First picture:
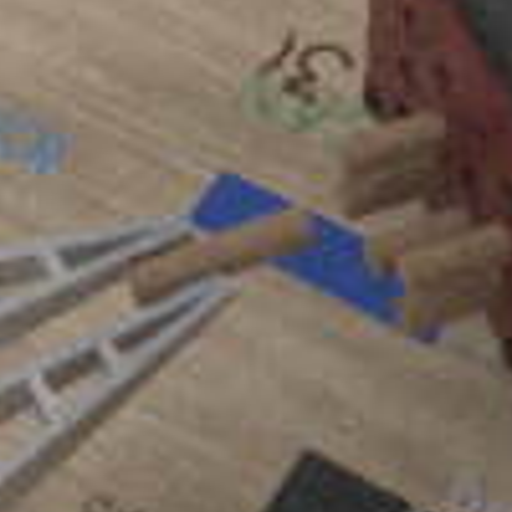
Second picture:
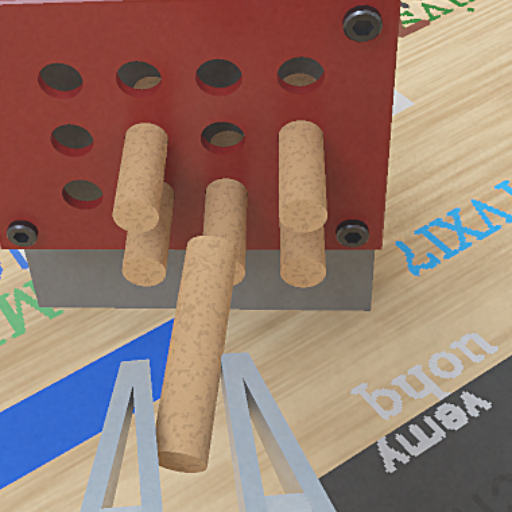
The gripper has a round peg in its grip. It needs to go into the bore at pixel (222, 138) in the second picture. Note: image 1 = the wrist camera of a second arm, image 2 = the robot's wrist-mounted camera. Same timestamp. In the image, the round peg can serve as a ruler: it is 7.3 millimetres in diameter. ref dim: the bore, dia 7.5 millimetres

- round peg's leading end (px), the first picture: x=311, y=222
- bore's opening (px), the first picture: x=470, y=184
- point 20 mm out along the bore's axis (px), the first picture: x=363, y=221
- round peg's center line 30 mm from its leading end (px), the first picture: x=138, y=285
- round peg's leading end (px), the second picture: x=212, y=248
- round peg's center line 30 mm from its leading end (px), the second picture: x=179, y=454
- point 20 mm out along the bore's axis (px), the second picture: x=217, y=224
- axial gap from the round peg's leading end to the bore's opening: 29.5 mm
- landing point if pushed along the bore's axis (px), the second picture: x=220, y=116
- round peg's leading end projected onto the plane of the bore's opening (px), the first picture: x=472, y=167
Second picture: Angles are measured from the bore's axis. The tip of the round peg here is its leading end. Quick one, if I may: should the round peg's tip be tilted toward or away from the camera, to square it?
Away
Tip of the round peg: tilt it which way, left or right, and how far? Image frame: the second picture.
4.8° to the left
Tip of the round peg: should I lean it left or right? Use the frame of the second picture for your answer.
Left.
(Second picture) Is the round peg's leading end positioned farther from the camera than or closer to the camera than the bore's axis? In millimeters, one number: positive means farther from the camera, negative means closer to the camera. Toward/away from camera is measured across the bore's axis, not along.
-4.8
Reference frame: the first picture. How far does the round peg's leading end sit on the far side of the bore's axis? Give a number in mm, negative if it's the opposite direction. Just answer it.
-4.1
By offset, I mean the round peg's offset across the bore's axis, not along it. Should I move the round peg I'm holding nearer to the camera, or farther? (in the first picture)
I should move it farther.
